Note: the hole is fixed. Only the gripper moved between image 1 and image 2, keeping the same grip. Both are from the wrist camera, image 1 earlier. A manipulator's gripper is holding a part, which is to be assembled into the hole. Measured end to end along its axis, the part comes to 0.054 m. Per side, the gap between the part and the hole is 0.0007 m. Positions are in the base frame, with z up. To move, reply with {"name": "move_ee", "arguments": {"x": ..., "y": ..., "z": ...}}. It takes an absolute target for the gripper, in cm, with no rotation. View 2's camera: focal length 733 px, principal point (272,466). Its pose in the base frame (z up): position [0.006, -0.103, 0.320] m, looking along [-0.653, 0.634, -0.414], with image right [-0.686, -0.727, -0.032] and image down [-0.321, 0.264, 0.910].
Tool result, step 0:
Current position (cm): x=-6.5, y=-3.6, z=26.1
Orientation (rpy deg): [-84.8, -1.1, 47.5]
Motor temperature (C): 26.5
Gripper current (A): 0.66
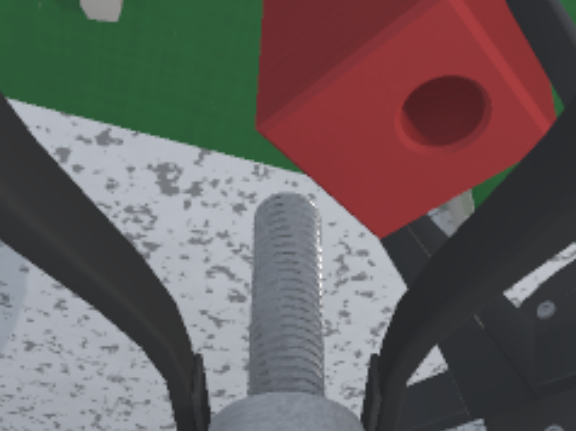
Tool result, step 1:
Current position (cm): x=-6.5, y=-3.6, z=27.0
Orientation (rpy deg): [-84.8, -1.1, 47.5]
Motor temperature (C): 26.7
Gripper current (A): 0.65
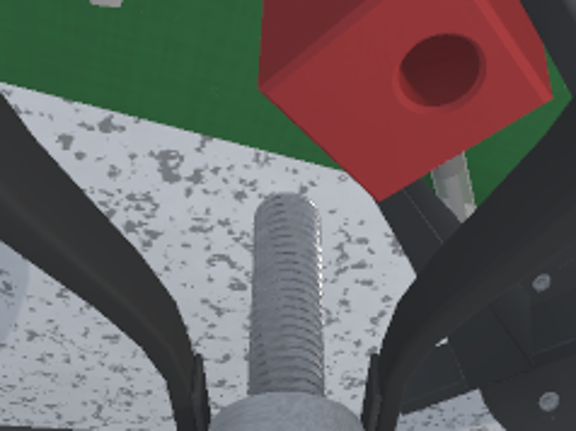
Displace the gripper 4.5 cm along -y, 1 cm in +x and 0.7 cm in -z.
{"name": "move_ee", "arguments": {"x": -5.5, "y": -8.1, "z": 26.3}}

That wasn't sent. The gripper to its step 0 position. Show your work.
Now at x=-6.5, y=-3.6, z=27.0
Move by x=0.0, y=0.0, z=-0.9
x: -6.5 + 0.0 = -6.5
y: -3.6 + 0.0 = -3.6
z: 27.0 - 0.9 = 26.1
So: {"name": "move_ee", "arguments": {"x": -6.5, "y": -3.6, "z": 26.1}}

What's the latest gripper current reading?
0.65 A
